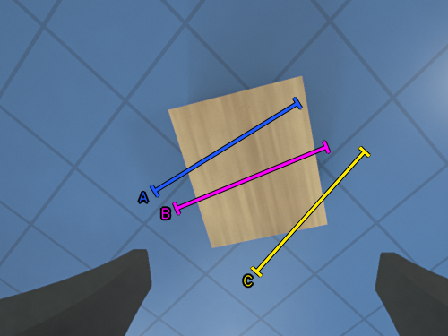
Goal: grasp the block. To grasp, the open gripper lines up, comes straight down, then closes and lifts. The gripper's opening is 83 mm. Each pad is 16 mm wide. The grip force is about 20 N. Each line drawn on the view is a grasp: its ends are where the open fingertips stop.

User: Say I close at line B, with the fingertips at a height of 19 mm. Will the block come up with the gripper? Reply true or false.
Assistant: true
